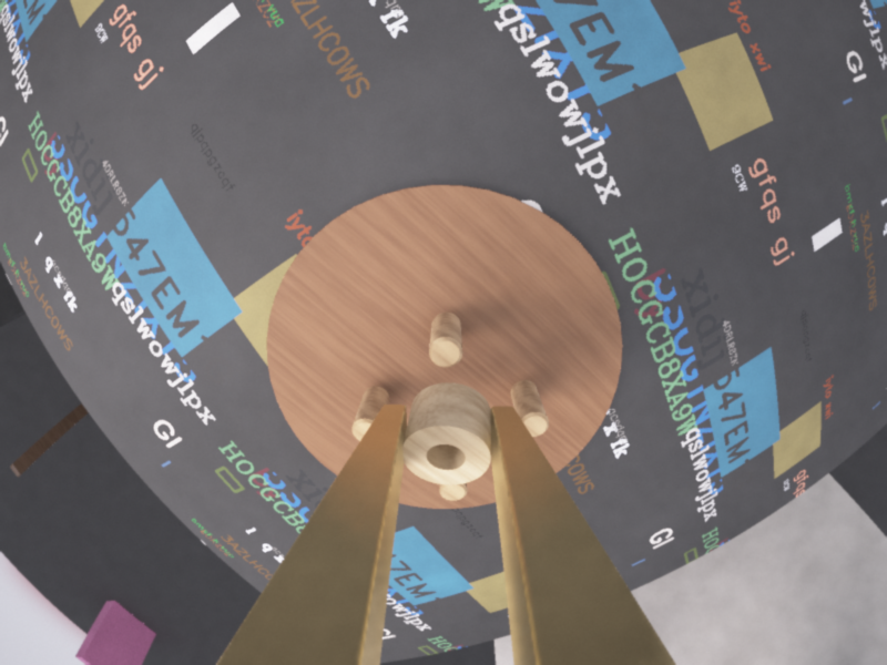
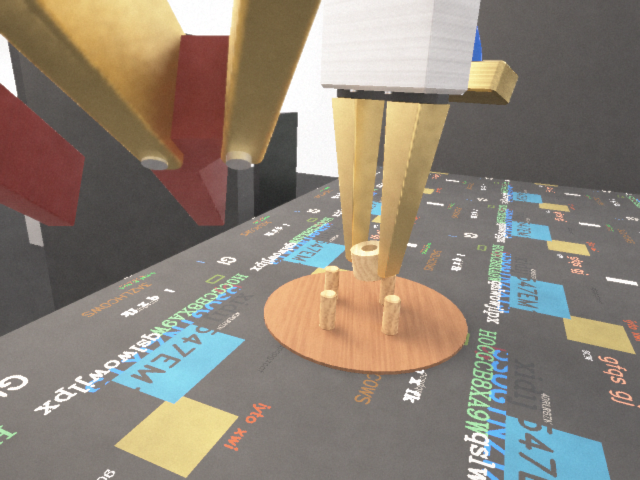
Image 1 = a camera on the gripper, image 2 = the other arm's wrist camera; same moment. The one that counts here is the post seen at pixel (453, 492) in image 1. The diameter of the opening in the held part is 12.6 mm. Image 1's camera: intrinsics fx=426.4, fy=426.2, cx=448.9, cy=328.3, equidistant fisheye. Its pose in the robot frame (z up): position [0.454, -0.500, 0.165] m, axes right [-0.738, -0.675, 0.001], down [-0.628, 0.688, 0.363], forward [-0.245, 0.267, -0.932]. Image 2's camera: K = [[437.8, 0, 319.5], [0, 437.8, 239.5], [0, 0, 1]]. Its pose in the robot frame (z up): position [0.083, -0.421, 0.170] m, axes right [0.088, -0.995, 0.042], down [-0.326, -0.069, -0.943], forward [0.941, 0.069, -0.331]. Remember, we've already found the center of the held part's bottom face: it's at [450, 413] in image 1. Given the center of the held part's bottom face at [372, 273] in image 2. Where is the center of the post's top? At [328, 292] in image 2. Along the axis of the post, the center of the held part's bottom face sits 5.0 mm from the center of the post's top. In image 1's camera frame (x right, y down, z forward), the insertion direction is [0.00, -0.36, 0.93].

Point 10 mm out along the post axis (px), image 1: [453, 509]
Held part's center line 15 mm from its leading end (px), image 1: [447, 443]
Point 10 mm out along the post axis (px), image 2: [329, 280]
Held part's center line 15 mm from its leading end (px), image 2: [370, 255]
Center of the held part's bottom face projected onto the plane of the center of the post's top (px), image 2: [371, 278]
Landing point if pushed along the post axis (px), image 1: [450, 406]
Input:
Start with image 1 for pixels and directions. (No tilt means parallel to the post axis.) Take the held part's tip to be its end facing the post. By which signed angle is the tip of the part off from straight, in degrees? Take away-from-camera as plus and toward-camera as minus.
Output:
-9.8°
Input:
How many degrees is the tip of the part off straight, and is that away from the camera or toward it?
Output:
9.8°, toward the camera
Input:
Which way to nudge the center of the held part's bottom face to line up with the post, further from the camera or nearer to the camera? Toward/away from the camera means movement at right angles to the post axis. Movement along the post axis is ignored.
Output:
Further
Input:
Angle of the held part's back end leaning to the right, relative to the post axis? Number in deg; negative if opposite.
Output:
-4.7
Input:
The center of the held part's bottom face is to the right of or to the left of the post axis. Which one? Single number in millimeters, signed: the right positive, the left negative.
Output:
-0.6
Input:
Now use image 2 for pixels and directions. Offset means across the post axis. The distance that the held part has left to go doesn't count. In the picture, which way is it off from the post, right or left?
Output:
right
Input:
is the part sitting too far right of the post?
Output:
yes
